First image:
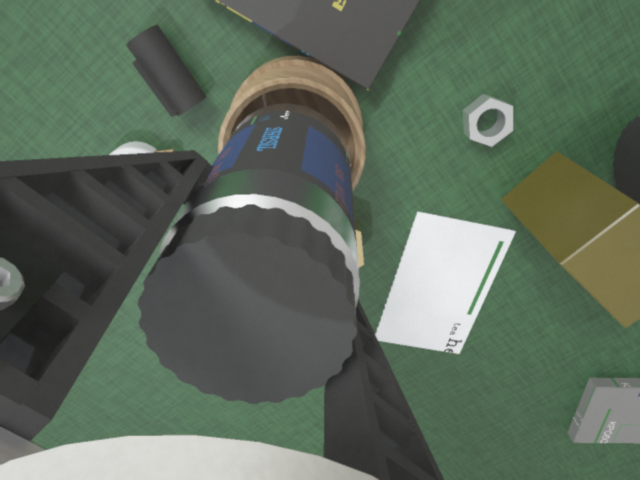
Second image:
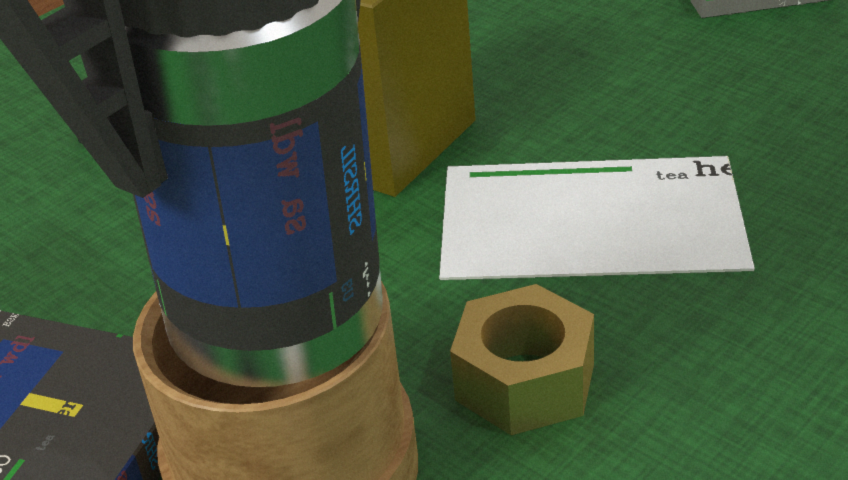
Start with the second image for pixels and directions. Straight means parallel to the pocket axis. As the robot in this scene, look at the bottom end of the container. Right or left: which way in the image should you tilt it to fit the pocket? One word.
right
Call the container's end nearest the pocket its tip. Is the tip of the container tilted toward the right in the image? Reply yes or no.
no
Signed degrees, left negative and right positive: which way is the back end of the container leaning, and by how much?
+2°
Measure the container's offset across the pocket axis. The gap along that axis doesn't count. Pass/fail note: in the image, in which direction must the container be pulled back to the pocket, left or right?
Left
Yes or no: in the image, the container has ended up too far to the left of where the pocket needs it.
No
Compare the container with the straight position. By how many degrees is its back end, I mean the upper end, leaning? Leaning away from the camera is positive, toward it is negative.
-2°
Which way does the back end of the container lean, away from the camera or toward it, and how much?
Toward the camera, 2 degrees.
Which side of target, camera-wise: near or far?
Near.
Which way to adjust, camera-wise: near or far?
Far.
